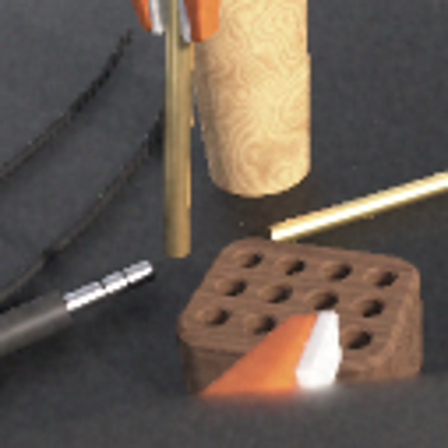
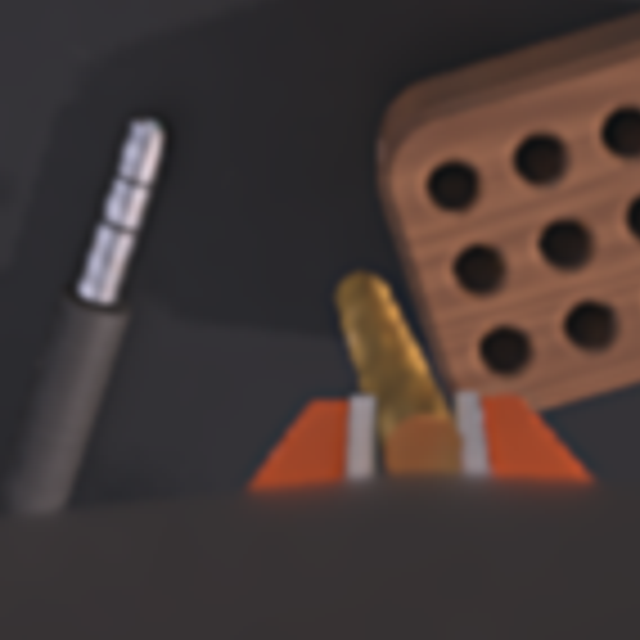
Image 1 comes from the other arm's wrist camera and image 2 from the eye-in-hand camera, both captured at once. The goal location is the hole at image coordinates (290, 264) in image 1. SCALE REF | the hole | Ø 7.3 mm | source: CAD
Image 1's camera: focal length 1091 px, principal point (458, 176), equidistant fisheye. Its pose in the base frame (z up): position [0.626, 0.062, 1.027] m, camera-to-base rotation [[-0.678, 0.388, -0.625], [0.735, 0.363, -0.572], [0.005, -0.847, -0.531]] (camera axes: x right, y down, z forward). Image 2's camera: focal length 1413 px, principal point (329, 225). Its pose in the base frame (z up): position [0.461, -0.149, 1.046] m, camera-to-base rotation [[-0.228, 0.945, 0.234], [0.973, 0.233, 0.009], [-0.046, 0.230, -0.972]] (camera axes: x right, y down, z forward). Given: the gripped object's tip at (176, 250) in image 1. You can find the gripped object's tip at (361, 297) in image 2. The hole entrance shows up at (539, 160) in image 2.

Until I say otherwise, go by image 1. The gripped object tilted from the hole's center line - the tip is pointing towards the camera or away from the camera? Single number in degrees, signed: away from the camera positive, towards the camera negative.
-1

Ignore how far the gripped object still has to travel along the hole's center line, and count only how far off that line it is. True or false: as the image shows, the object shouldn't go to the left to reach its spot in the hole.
True

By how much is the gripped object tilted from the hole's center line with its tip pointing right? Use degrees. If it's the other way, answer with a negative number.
-8

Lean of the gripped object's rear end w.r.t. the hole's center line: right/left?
Right
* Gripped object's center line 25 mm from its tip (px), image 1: (177, 165)
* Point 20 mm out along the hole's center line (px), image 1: (284, 199)
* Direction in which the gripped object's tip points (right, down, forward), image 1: [-0.14, 0.86, 0.48]
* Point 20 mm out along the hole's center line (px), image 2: (555, 191)
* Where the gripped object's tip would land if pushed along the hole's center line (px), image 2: (362, 283)
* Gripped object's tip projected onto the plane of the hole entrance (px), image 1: (179, 270)
